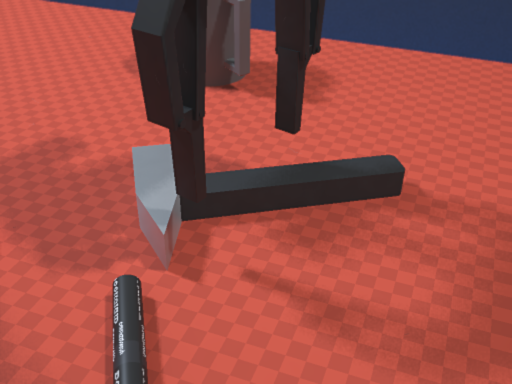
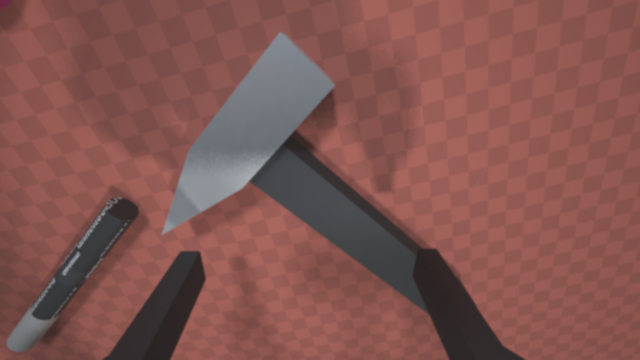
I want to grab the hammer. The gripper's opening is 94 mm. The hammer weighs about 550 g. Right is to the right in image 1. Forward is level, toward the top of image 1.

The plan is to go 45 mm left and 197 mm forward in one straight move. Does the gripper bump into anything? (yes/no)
yes
